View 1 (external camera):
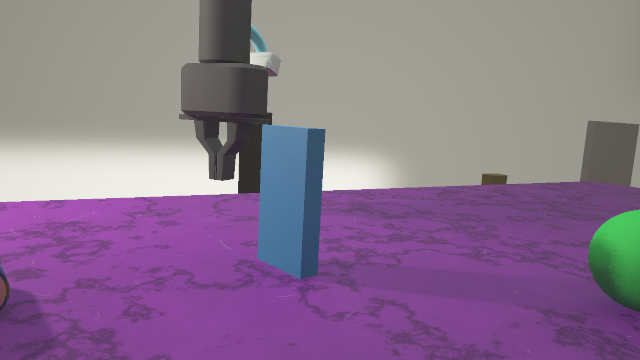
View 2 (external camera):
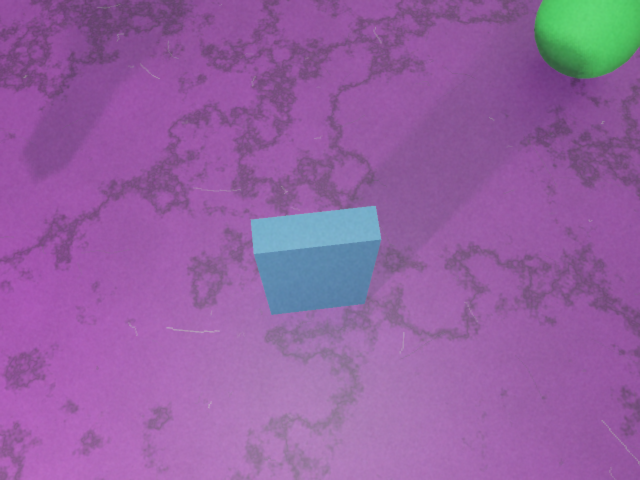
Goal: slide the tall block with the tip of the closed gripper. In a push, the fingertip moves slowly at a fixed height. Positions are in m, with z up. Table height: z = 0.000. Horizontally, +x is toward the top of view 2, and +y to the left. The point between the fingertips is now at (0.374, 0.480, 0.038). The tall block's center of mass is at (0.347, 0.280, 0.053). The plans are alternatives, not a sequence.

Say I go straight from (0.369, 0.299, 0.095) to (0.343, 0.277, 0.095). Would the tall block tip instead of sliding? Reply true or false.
true

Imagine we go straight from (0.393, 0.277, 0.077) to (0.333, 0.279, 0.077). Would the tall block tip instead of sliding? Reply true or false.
true

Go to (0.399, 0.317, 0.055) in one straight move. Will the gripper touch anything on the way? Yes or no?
No

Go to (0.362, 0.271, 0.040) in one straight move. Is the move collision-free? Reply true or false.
false
